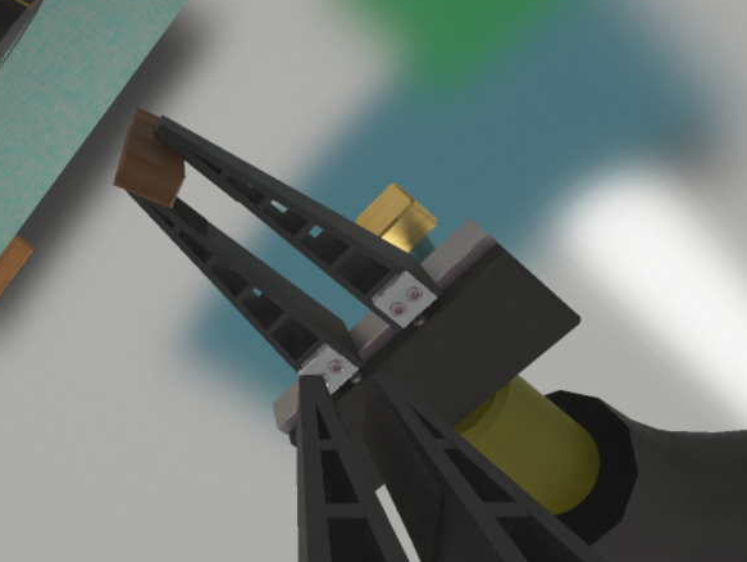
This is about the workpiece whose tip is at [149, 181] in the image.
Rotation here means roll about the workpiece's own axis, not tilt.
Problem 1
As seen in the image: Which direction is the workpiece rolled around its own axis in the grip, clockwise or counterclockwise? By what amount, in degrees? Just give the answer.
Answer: 16 degrees counterclockwise

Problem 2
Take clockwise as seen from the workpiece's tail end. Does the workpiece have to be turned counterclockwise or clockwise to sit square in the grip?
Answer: counterclockwise

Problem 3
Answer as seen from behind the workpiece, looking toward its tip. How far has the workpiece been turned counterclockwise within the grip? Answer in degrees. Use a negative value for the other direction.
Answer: -16

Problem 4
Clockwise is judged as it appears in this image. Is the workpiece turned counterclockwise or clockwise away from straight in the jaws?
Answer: counterclockwise
